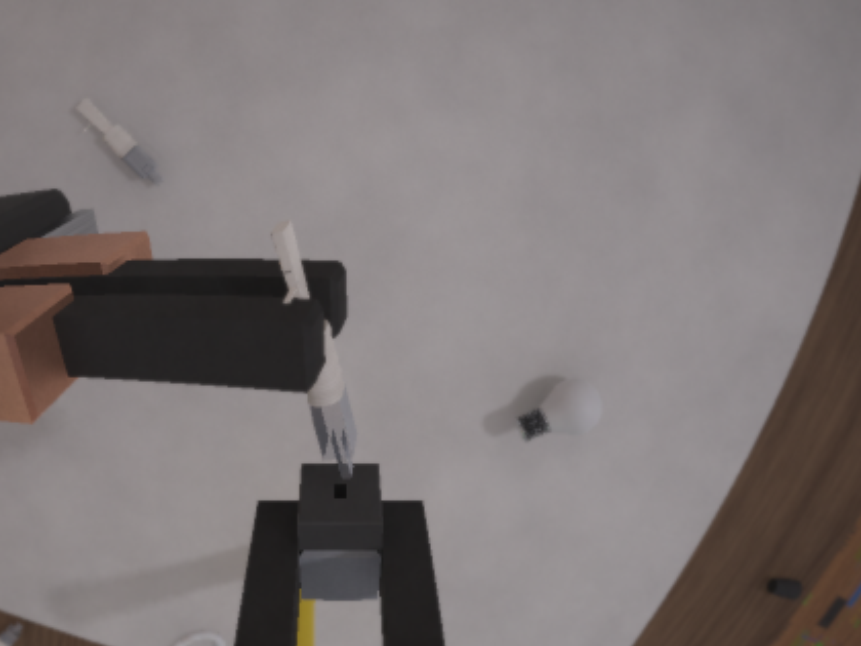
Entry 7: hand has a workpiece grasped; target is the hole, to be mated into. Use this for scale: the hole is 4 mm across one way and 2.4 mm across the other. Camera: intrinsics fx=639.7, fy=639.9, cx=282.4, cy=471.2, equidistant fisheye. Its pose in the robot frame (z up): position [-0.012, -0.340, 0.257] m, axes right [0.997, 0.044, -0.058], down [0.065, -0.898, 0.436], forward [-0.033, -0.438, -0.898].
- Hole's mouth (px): (340, 491)
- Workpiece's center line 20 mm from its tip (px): (323, 381)
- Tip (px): (347, 472)
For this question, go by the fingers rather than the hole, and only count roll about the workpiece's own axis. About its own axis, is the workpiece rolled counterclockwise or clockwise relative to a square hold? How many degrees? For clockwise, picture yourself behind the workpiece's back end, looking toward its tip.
Hard to tell from this view: probably between 1° clockwise and 37° counterclockwise. A closer look or another angle would help.
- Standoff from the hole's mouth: 2.7 mm
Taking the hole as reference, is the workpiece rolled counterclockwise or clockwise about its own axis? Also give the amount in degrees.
Can't tell exactly from this view: somewhere between 14° clockwise and 24° counterclockwise. I'd look again from closer, or from another side.
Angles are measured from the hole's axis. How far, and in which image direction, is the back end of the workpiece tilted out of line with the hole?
12° to the left
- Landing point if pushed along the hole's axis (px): (347, 483)
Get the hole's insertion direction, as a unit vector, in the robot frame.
[0.09, -0.96, -0.25]
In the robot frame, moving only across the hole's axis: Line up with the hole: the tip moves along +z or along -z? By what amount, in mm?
2.0 mm +z
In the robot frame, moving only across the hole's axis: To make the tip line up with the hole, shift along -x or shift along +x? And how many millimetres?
1.4 mm -x
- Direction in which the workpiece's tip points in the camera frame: [0.26, 0.78, 0.57]
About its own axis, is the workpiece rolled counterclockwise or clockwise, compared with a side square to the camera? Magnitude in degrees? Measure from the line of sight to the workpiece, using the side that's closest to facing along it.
Unclear from this view: probably between 28° clockwise and 11° counterclockwise. A closer look or another angle would help.
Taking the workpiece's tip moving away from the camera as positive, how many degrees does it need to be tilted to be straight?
3°
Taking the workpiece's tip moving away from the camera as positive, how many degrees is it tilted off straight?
-3°
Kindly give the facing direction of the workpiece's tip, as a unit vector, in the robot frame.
[0.29, -0.94, -0.19]
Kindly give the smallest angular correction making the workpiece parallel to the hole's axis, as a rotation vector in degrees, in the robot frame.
[3, 3, -11]
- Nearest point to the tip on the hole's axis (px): (340, 480)
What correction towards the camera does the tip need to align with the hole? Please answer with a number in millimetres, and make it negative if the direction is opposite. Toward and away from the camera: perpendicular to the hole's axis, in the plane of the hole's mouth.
2.1
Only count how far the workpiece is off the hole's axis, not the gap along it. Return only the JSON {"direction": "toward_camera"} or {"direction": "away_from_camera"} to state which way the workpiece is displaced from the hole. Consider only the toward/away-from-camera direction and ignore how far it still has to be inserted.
{"direction": "away_from_camera"}
